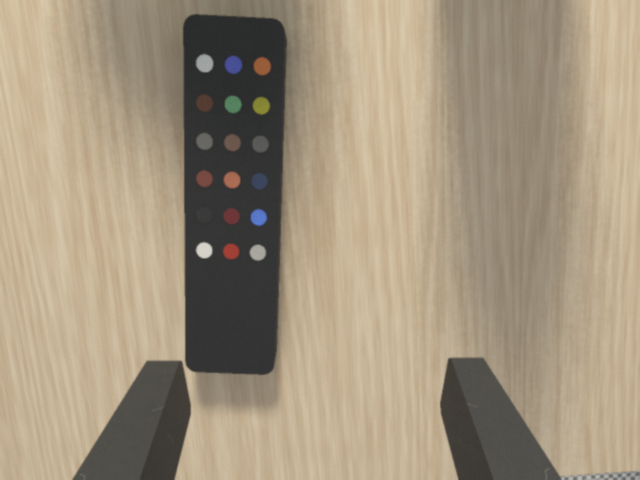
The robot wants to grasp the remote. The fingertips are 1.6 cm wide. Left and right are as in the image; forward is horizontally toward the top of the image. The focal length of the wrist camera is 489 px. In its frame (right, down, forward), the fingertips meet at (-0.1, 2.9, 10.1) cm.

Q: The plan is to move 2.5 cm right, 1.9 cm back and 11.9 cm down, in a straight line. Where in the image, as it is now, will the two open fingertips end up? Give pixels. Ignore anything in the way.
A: (311, 296) and (428, 295)

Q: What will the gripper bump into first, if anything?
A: Nothing

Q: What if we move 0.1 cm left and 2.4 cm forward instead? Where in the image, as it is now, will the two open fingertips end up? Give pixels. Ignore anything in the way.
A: (173, 271) and (442, 269)

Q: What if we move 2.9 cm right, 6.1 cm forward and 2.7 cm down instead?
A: (327, 90) and (549, 89)

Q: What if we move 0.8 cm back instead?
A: (188, 420) and (442, 417)
